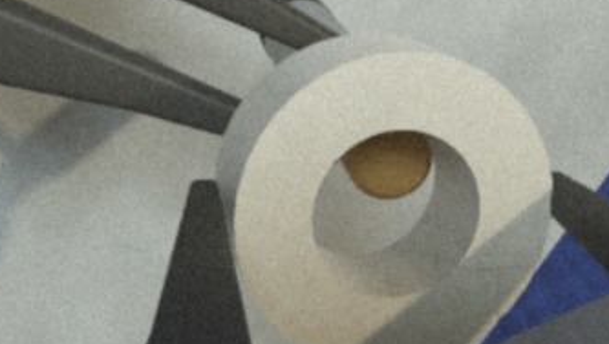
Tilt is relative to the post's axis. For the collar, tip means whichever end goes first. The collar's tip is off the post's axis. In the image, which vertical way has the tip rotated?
Down
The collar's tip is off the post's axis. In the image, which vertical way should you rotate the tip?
Up
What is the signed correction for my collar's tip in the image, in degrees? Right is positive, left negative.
7°
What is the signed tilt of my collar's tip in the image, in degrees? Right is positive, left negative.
-7°
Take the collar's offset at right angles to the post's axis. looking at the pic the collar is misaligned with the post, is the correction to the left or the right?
to the right
